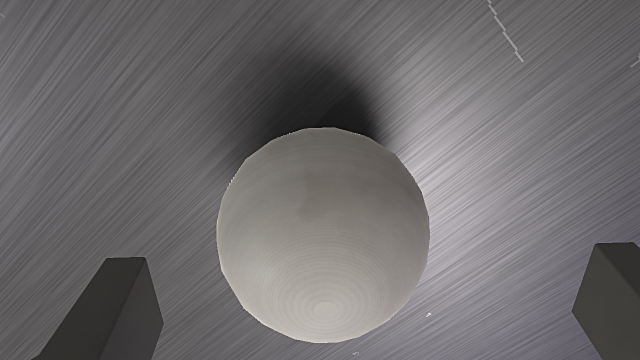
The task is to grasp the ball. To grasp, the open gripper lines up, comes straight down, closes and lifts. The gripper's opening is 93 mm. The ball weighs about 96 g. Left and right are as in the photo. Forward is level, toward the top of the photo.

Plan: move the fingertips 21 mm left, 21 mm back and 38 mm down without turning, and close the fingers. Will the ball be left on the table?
No
